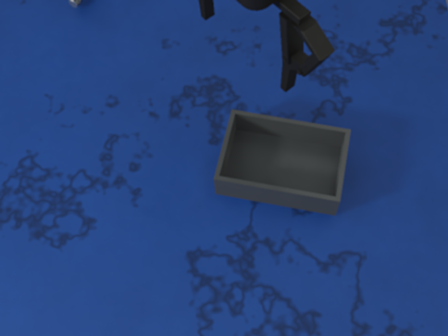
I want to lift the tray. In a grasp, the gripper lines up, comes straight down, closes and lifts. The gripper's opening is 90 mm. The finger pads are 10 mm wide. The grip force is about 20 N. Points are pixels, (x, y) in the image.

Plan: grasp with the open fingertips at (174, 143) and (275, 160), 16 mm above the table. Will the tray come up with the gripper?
Yes.
